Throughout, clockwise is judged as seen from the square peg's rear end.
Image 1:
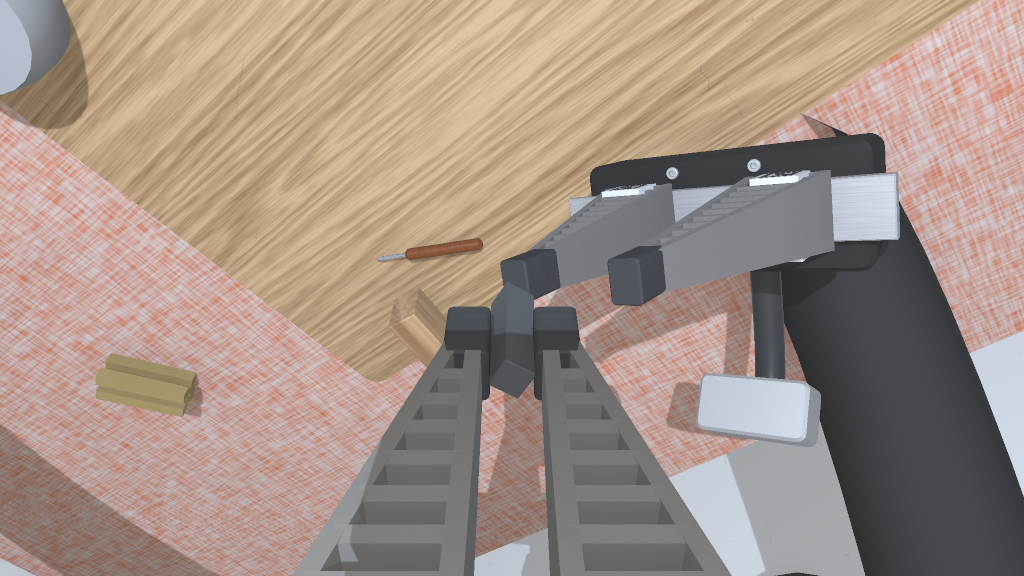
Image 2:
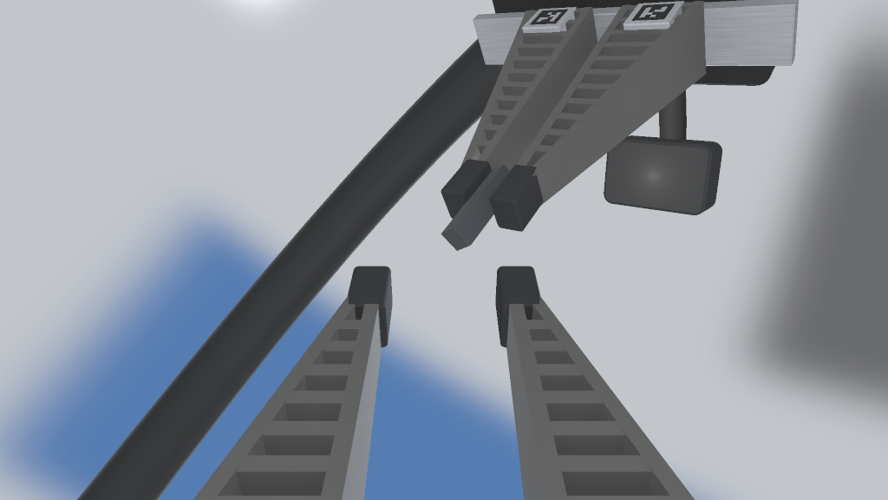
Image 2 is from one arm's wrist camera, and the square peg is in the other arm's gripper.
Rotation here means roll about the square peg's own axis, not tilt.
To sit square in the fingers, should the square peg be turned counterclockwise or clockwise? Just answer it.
counterclockwise

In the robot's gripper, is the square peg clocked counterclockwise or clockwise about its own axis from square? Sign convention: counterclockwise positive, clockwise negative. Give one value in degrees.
-31

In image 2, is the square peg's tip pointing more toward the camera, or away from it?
toward
